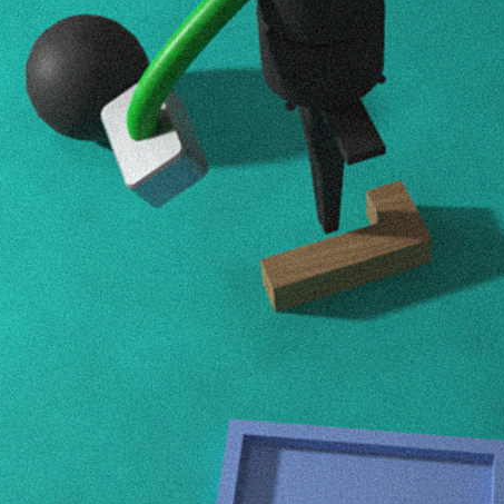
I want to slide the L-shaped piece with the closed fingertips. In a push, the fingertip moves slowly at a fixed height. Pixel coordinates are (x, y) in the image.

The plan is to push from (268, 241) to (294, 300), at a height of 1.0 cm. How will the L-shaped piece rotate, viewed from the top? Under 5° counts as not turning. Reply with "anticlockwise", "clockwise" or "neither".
anticlockwise
